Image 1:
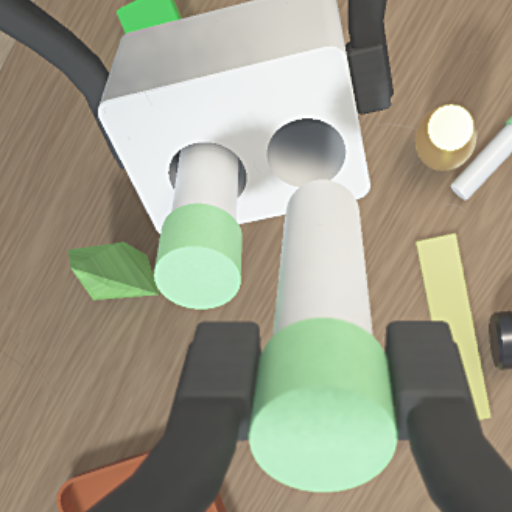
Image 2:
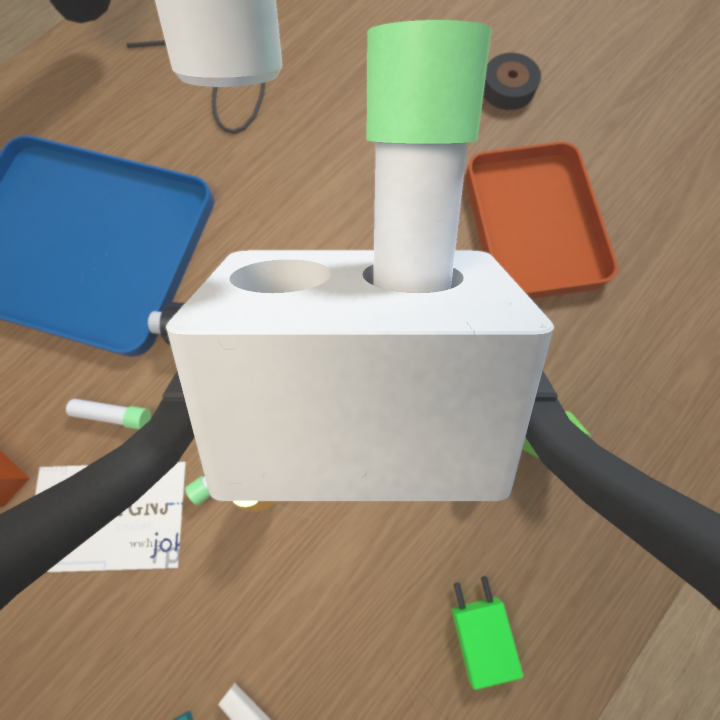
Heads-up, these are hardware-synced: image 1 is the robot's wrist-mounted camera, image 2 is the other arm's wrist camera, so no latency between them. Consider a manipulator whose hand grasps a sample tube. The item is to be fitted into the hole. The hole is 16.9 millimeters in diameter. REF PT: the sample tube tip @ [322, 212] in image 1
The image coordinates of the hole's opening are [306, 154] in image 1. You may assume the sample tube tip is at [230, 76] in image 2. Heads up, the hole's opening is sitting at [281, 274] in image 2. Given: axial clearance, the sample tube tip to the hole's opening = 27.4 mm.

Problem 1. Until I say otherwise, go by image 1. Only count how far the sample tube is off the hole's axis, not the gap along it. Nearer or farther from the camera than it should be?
nearer
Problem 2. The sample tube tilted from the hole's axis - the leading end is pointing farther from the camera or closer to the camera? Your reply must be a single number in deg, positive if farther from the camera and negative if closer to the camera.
13
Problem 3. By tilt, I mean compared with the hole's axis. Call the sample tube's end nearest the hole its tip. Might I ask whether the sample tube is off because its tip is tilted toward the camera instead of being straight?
No
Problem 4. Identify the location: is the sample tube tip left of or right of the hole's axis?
Right
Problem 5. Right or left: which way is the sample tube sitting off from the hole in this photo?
right
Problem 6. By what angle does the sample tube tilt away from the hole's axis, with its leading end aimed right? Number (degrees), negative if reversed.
2
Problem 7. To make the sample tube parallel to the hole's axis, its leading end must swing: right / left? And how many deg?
2° left
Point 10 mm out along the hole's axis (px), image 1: [308, 182]
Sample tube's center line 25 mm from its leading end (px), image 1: [322, 284]
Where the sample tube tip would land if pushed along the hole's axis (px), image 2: [257, 285]
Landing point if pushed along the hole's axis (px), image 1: [314, 130]
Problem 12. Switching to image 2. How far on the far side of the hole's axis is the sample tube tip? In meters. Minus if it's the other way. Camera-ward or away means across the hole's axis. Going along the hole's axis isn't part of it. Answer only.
-0.0044
